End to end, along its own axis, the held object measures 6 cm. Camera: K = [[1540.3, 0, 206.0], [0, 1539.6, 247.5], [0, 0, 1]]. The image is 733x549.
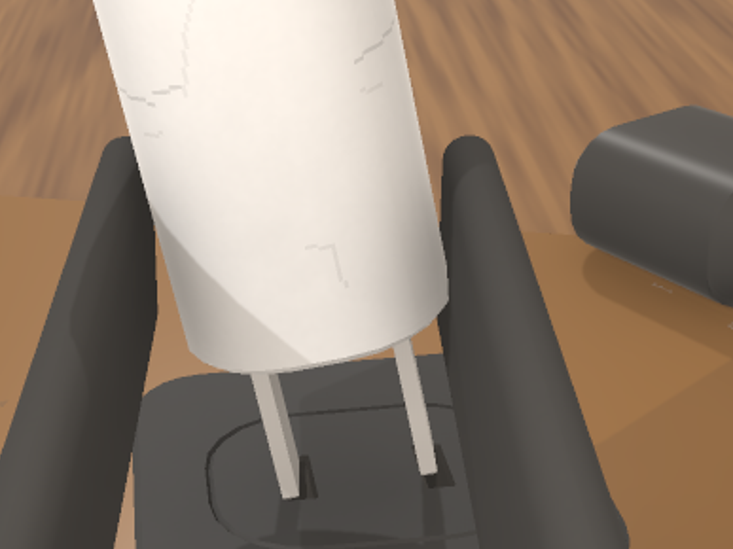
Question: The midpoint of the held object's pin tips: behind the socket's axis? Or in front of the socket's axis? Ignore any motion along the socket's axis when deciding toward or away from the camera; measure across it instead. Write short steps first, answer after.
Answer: Lower end at (359, 470), socket at (365, 471)
Gap along the axis ≈ 1.3 mm
Pushed straight in, it lands at (359, 482)
Its miss has a component of 10.6 px toward the viewer
Scale that way ≈ 5.75 px/mm
Offset = 10.6 / 5.75 = 1.8 mm
=> In front
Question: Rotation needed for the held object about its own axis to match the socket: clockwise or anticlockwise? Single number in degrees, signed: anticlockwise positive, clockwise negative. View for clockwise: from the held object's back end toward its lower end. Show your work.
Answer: Across its lower end, its midline runs from (284, 483) to (435, 456)
Matched to the socket, that would run from (284, 487) to (433, 452)
So it's rolled about 6° clockwise
=> 6
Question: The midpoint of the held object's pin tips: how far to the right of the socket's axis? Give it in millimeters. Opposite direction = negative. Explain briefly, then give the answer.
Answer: Lower end at (359, 470), socket at (365, 471)
Gap along the axis ≈ 1.3 mm
Pushed straight in, it lands at (359, 482)
Its miss has a component of 6.8 px to the left
Scale that way ≈ 10.75 px/mm
Offset = 6.8 / 10.75 = 0.6 mm
=> -0.6
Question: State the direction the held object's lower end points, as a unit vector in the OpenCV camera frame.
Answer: [0.23, 0.89, 0.38]
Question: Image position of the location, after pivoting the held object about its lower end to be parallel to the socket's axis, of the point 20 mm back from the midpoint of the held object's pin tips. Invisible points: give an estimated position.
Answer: (353, 274)
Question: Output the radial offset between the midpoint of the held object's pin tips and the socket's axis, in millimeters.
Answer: 2.0
